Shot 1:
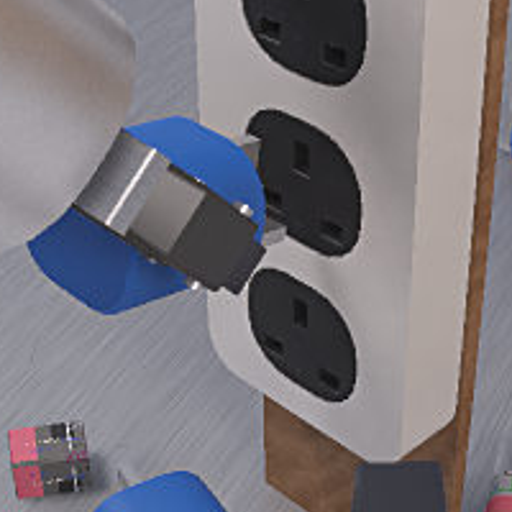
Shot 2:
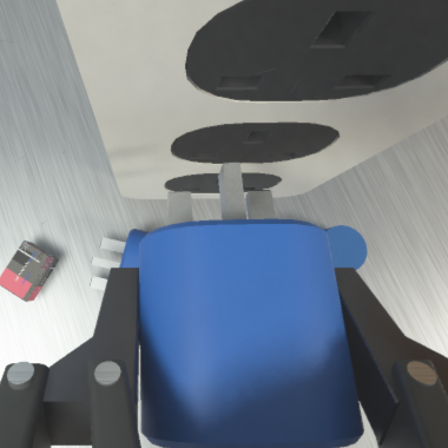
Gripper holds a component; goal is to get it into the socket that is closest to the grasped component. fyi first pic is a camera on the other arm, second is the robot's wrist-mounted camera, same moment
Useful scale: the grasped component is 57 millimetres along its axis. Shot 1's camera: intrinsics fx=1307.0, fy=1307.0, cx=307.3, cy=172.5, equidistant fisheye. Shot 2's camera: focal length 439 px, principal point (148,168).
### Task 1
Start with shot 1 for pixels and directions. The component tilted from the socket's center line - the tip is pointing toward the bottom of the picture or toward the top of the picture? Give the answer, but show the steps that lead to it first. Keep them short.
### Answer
Tip at (251,178)
50 mm back along its center line: (95,224)
If it were straight, that would be at (95,255)
The difference has a component of 26.8 px toward the top of the picture
At about 4.32 px/mm, that's 26.8 / 4.32 = 6.2 mm
Its back end leans asin(6.2 / 50) = 7° that way, so its tip points toward the bottom of the picture
Final answer: down
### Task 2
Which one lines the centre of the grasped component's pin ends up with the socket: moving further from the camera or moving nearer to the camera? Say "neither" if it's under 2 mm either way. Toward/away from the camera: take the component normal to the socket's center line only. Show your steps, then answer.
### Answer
Shot 1: tip at (251,178), socket at (300,183)
Shot 2: tip at (223,179), socket at (250,146)
Let g be the gap along the axis, d the offset away from shot 1's camera, and s the offset downward in shot 1
s ≈ -6.8 mm
In shot 1 it looks 10.4 mm out along the axis: 0.8 g + 0.61 d + 0.01 s = 10.4
In shot 2 it looks -7.4 mm across the axis (right is positive): -0.9 d + 0.43 s = -7.4
Solving: g = 9.3 mm, d = 5.0 mm
Final answer: nearer
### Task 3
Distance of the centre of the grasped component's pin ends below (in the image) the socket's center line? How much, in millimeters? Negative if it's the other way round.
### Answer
-6.8
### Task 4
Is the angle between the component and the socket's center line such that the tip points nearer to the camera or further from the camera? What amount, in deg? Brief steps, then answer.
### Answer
Tip at (251,178)
50 mm back along its center line: (95,224)
If it were straight, that would be at (95,255)
The difference has a component of 11.4 px nearer to the camera
At about 2.03 px/mm, that's 11.4 / 2.03 = 5.6 mm
Its back end leans asin(5.6 / 50) = 6° that way, so its tip points further from the camera
Final answer: further, 6°
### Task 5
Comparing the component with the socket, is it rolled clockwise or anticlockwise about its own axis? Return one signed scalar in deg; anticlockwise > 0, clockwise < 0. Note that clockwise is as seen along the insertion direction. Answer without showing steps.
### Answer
0
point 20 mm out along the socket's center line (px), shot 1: (242,213)
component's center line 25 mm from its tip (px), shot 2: (233,278)
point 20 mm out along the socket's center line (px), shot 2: (256,221)
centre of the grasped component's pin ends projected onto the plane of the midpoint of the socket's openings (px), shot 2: (221,144)
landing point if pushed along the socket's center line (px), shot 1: (278,165)
